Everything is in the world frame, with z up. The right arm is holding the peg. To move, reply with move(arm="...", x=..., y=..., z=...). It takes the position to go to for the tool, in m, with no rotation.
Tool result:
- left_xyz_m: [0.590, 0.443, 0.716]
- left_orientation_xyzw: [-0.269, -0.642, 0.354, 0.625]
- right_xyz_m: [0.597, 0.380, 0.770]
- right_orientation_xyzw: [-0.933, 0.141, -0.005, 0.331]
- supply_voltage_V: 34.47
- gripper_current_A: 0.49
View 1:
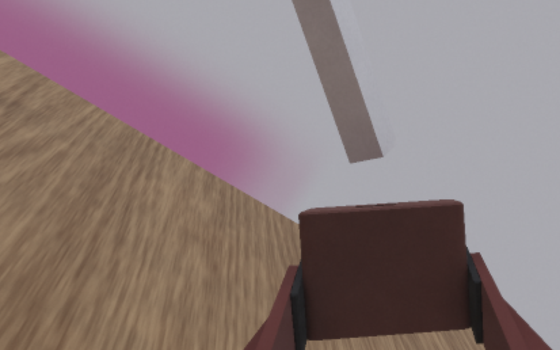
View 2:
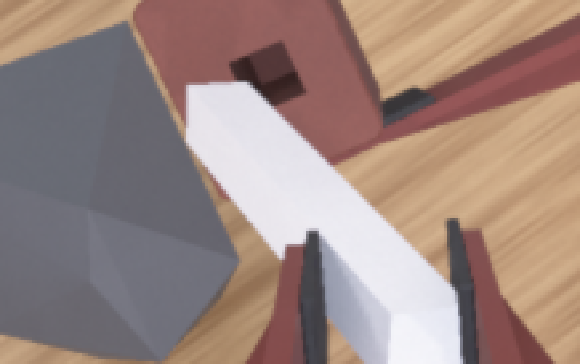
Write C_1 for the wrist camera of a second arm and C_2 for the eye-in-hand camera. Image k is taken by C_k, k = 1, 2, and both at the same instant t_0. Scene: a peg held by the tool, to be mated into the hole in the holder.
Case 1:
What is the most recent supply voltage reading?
34.47 V
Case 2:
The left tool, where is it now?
[0.590, 0.443, 0.716]
